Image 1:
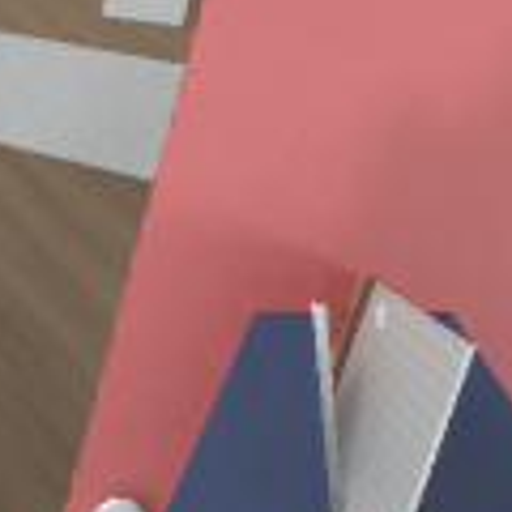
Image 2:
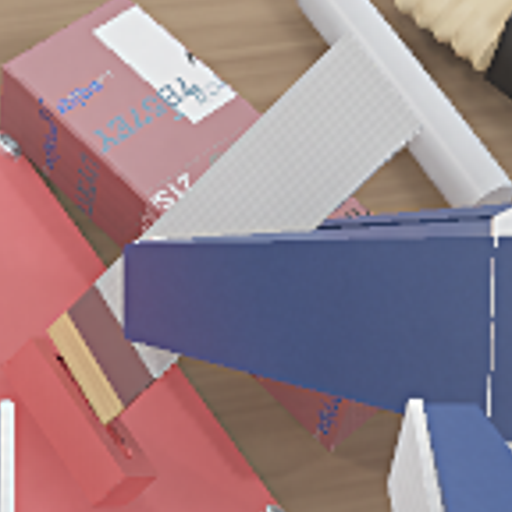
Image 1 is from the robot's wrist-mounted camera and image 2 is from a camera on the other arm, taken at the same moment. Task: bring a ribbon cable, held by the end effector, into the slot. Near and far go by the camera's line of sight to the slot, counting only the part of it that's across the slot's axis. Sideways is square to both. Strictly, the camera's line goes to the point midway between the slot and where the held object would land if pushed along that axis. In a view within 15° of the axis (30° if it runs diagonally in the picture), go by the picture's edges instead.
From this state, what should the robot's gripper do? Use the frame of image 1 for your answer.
Roll the ribbon cable 5 degrees counterclockwise, as seen from its rear end. Shift the ribbon cable 4.5 mm down in the image. Then slide it straight in.
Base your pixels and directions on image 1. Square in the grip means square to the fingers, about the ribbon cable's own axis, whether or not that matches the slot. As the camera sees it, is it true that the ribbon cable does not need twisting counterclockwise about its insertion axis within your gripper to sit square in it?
No
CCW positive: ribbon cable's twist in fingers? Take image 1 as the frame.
-20°
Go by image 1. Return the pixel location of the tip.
[335, 357]
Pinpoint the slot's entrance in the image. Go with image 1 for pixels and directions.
[333, 403]
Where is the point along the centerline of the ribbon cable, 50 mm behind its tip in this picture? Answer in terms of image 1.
[405, 448]
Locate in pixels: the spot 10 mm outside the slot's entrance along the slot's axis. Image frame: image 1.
[344, 417]
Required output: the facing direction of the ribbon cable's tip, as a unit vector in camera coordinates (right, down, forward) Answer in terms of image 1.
[0.00, 0.01, 1.00]
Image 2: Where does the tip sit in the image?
[76, 377]
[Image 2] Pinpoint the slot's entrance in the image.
[94, 405]
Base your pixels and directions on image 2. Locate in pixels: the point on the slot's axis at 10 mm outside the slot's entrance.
[142, 357]
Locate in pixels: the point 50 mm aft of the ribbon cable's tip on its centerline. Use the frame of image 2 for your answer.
[335, 126]
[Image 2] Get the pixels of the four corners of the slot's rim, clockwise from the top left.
[55, 354], [63, 355], [134, 457], [126, 457]
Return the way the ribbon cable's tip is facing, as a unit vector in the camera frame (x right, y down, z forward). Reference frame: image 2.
[-0.64, 0.66, 0.38]
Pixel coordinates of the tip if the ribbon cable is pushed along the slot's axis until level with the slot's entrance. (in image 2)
[72, 380]
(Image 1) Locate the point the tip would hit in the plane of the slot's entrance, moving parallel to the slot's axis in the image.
[334, 356]
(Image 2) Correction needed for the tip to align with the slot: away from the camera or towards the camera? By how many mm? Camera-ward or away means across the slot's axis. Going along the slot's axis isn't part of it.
Towards, 0.8 mm
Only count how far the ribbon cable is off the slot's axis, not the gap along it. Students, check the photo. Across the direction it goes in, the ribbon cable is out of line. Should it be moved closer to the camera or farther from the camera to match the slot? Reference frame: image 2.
Closer
